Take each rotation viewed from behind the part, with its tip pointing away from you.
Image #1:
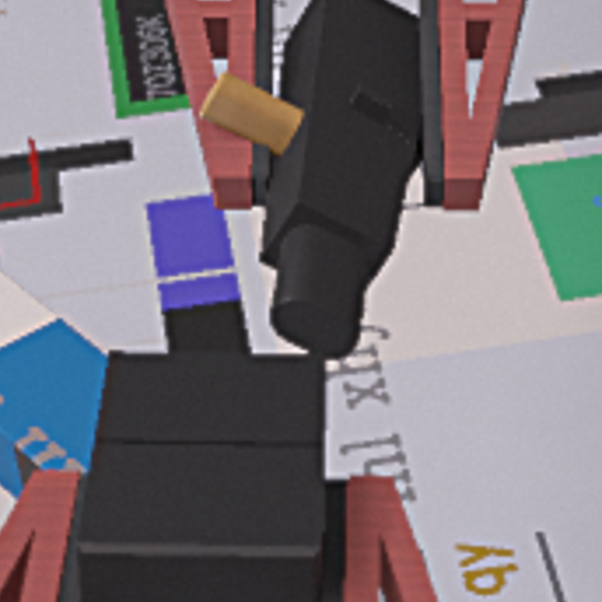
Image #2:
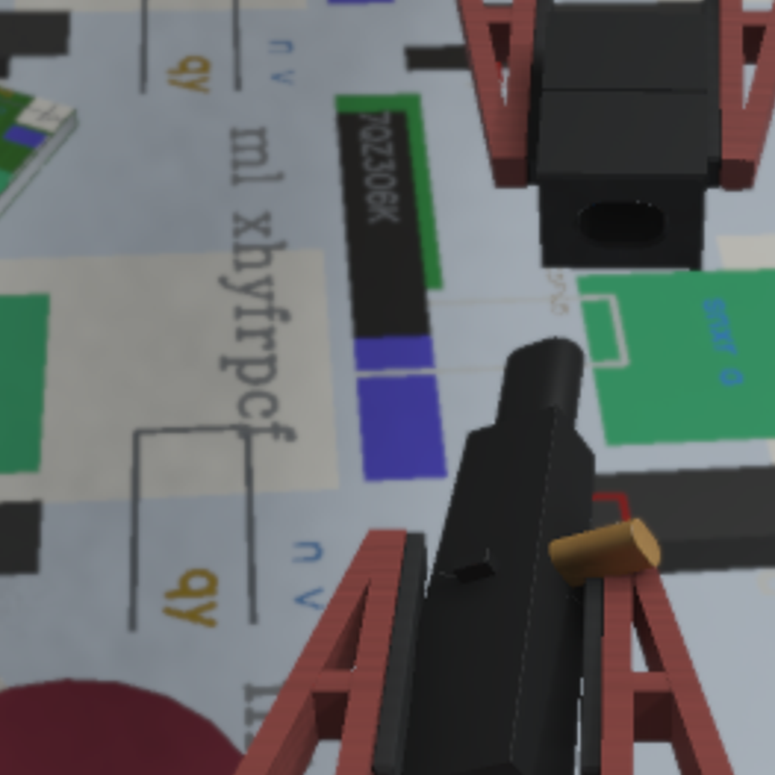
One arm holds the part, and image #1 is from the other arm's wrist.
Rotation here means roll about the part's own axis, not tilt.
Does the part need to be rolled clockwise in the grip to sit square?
yes

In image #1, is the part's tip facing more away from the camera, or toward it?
toward
